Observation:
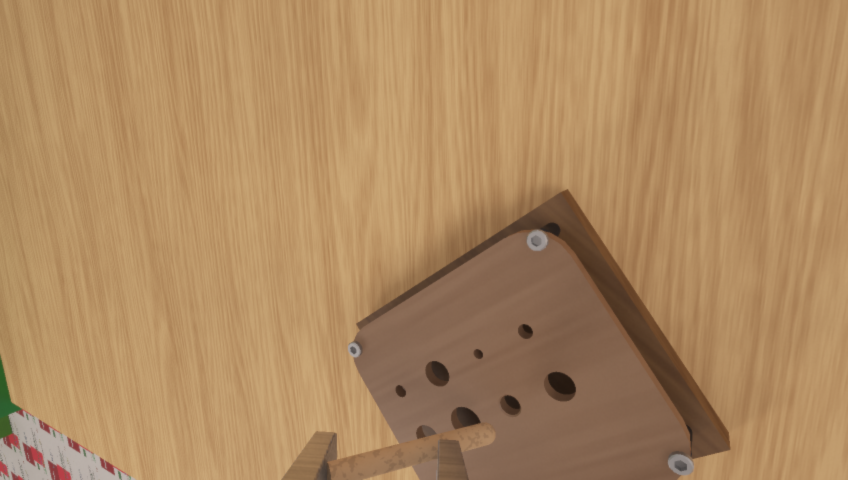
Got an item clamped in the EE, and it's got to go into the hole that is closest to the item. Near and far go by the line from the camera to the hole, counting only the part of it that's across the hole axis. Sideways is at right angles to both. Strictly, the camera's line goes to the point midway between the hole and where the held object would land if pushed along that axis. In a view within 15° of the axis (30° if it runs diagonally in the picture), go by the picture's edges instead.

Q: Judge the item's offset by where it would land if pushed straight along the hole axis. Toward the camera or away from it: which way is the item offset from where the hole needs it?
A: Away
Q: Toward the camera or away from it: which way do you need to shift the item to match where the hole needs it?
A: Toward
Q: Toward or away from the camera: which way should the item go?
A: Toward the camera
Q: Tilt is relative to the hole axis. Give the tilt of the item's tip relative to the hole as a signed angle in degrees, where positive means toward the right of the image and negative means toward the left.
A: +32°
